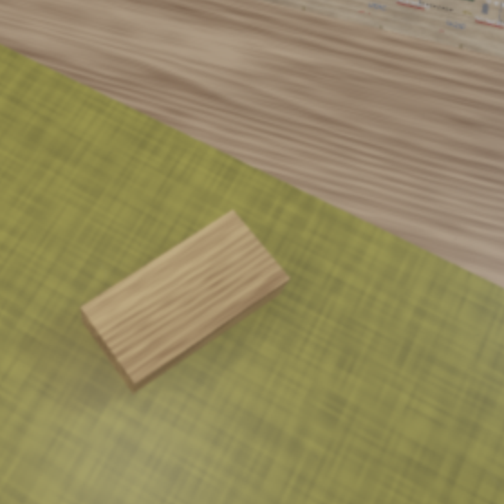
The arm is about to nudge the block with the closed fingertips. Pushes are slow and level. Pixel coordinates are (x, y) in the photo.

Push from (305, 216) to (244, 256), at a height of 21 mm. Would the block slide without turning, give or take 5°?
Yes
